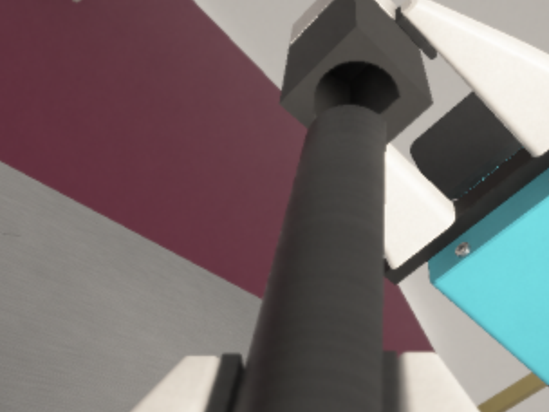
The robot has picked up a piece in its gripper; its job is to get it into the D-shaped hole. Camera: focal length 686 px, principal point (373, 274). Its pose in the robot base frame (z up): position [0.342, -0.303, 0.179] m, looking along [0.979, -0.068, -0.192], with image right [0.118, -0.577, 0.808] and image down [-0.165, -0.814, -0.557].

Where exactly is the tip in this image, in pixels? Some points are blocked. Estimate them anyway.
(350, 149)

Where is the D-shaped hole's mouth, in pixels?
(356, 103)

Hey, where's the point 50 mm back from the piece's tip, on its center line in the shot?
(331, 298)

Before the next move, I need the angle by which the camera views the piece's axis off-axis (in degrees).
24°

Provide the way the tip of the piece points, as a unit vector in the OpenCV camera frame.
[0.02, -0.56, 0.83]

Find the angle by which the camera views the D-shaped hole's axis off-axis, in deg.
24°

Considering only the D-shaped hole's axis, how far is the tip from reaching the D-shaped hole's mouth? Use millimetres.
17.7 mm

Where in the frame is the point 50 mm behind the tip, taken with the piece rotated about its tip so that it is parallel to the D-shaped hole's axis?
(353, 317)

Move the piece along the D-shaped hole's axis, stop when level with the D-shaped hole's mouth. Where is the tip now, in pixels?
(349, 110)

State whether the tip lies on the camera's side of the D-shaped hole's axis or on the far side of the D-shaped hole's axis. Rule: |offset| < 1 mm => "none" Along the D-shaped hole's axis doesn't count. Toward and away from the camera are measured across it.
far side

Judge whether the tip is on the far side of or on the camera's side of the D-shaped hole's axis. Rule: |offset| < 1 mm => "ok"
far side

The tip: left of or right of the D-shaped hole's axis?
left

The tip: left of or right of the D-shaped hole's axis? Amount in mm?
left, 1.6 mm

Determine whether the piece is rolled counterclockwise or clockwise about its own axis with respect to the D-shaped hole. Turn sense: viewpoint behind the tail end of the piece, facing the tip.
counterclockwise

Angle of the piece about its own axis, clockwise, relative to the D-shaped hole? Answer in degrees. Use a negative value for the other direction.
-29

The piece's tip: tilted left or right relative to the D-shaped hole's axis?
right

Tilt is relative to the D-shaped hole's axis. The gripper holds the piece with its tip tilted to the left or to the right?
The tip is tilted to the right.

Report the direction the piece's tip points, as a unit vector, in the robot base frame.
[0.91, 0.39, 0.17]

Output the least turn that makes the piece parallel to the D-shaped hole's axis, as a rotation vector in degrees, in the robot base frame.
[-1, 0, 5]

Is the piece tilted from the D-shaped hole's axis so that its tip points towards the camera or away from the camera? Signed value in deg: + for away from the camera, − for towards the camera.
4

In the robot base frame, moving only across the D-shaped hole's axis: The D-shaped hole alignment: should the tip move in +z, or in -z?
+z
